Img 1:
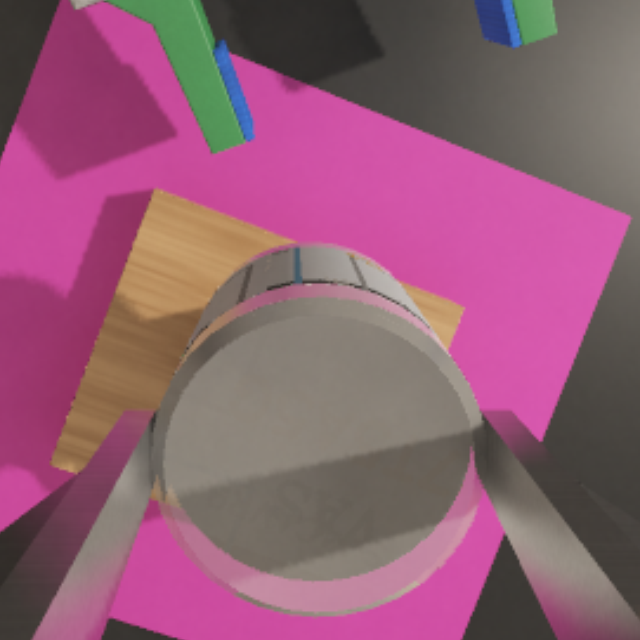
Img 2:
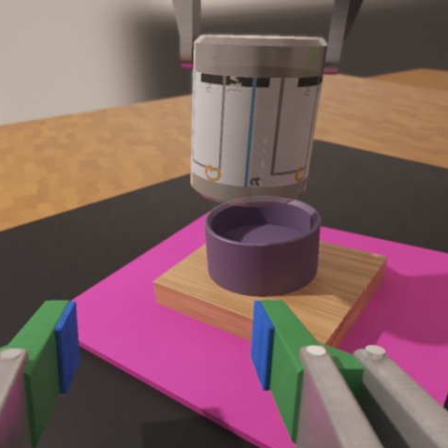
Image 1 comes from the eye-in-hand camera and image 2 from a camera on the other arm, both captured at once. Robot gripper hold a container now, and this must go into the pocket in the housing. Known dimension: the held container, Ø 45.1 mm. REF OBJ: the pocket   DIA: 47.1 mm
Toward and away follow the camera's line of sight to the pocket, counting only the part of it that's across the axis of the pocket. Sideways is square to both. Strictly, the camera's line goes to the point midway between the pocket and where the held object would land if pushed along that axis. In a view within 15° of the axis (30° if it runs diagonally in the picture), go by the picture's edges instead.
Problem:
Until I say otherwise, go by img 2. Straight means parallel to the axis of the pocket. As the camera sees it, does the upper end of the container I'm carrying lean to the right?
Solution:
Yes

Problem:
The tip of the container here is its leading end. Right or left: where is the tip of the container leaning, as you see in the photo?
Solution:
left

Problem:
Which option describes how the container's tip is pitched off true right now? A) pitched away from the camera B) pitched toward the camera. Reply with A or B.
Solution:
B

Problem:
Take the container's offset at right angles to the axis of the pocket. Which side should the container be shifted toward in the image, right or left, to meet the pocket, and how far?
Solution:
Right, 6 mm

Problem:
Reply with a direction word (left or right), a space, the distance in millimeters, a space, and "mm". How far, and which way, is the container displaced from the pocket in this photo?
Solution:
left 6 mm

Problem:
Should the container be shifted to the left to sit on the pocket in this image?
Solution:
No

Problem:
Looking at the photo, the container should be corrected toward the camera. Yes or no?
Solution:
No

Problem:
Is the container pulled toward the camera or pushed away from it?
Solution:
pulled
